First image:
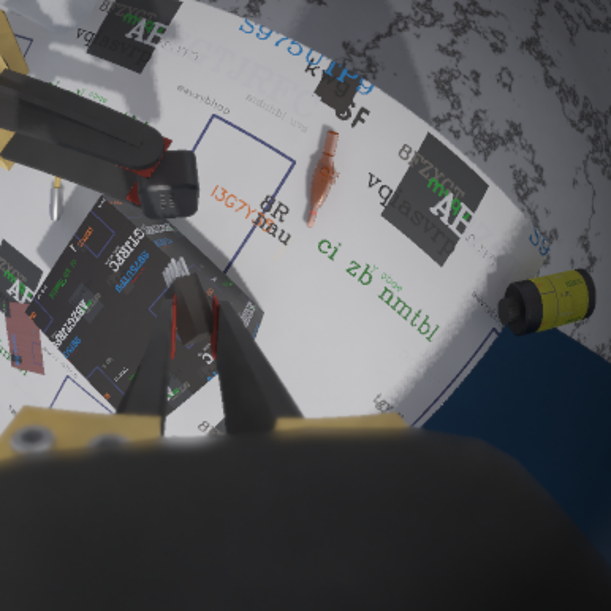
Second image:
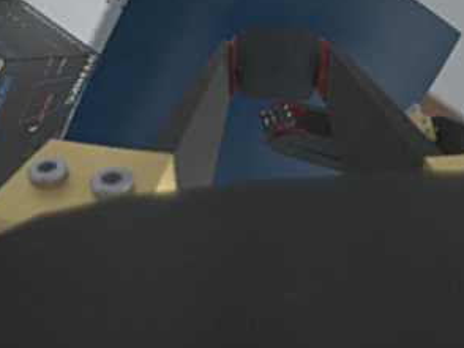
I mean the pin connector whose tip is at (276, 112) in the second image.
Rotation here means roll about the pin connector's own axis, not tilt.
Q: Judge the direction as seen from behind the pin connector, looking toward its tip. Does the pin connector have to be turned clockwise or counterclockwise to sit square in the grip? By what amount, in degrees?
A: counterclockwise, 20°
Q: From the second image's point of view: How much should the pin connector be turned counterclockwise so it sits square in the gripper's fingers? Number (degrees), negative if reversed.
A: -20
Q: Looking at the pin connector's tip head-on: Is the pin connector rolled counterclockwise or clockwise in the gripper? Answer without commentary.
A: counterclockwise
